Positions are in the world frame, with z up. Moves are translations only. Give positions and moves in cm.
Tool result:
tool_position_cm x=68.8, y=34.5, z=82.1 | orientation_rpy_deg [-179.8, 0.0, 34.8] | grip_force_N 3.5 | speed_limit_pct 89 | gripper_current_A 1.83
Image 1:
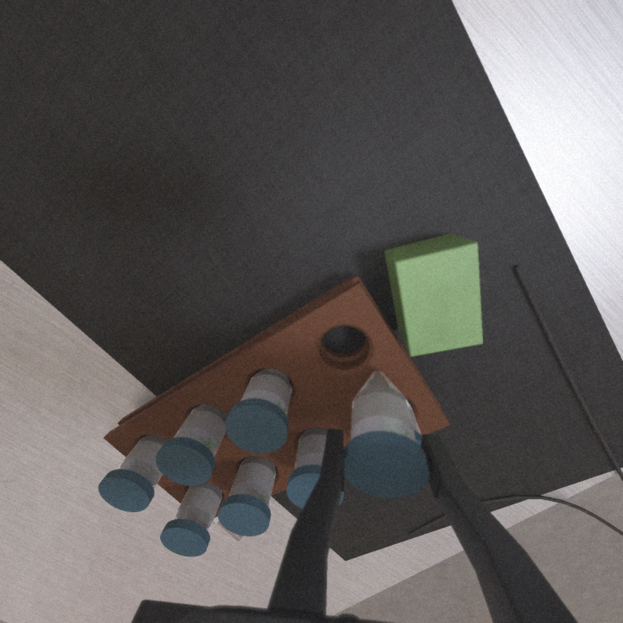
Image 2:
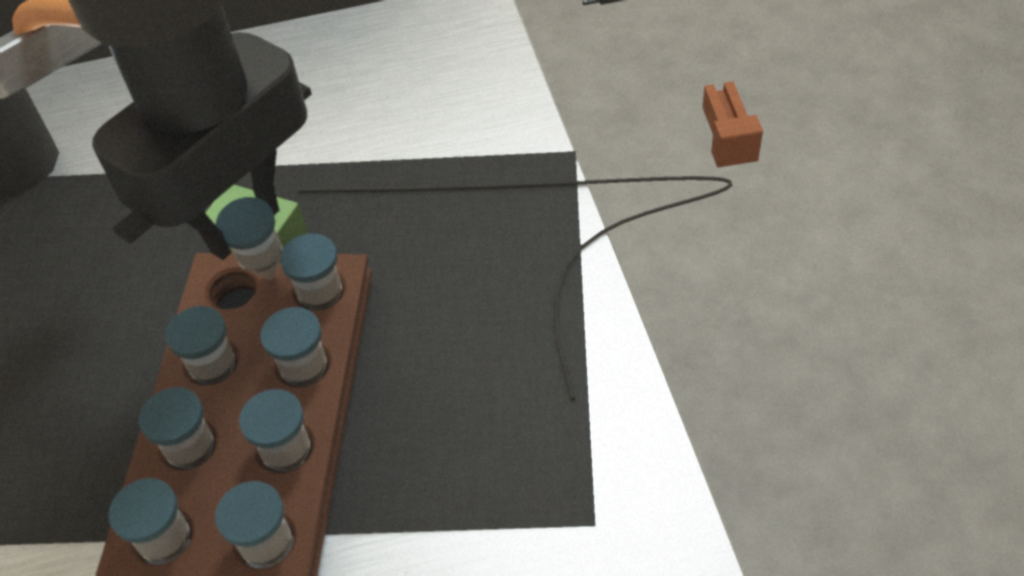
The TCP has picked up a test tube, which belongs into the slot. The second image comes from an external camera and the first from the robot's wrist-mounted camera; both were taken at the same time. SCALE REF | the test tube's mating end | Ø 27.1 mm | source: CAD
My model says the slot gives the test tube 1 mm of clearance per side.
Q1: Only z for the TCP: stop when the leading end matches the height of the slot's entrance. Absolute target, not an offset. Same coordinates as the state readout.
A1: x=68.8, y=34.5, z=81.8

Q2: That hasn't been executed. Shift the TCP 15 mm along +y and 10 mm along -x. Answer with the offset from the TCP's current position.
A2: x=-1.0, y=1.5, z=0.0
